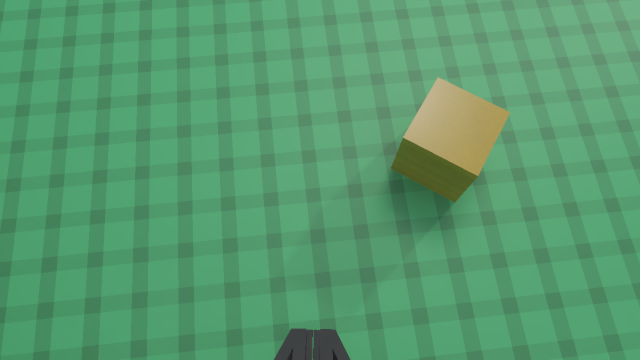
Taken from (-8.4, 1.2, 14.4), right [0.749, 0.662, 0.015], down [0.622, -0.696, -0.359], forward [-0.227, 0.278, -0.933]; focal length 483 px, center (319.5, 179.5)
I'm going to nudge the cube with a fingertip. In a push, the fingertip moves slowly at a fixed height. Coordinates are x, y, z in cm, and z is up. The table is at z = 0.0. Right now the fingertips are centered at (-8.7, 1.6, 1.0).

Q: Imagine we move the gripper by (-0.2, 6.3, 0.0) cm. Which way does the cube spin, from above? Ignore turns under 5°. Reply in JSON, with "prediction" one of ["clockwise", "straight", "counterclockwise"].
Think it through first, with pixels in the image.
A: The push goes from (313, 341) to (448, 169).
In the image, it goes mostly up.
The center of mass is at (446, 142).
The push's line passes right of the center of mass.
Pushing up, right of the center of mass, turns it counterclockwise.
Answer: {"prediction": "counterclockwise"}
